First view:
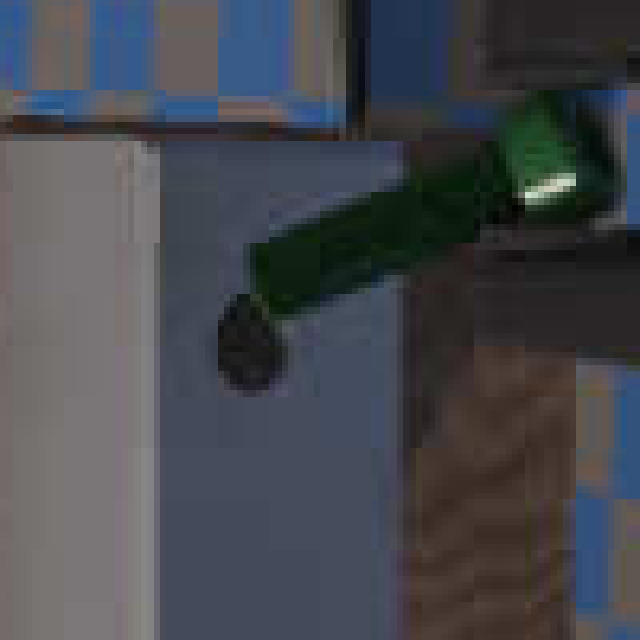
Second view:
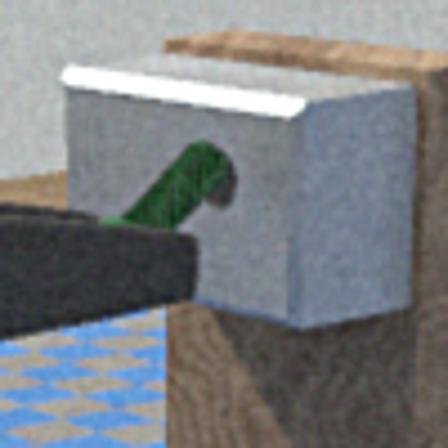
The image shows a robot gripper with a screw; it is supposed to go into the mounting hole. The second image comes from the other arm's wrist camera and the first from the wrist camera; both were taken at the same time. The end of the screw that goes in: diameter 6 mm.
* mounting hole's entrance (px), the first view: (253, 342)
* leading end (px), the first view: (267, 283)
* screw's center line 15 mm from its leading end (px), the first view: (449, 205)
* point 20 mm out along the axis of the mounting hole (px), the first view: (449, 357)
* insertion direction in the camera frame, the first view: [-0.60, 0.00, 0.80]
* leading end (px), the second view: (206, 161)
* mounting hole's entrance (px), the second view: (217, 179)
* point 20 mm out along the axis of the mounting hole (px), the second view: (85, 201)
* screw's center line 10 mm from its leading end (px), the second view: (168, 203)
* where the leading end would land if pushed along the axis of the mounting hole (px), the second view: (241, 156)
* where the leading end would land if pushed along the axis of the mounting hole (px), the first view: (219, 281)

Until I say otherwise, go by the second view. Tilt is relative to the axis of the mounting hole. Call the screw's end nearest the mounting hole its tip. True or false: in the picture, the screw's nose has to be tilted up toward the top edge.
False

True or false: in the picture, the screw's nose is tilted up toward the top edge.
True

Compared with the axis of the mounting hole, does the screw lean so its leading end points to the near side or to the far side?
far side

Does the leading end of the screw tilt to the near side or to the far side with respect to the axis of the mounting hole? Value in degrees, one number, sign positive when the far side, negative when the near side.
19

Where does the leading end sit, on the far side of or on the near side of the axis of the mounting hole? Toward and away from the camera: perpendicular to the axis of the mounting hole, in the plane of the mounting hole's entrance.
near side

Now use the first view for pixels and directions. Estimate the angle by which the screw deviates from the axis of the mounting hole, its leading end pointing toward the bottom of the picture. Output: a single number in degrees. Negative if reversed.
23
